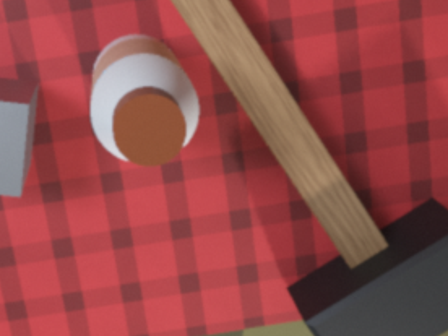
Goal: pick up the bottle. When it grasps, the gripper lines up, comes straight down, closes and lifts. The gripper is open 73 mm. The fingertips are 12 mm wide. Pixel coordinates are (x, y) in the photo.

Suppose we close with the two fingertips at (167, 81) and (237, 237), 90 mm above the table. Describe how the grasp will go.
A finger hits the bottle on the way in.
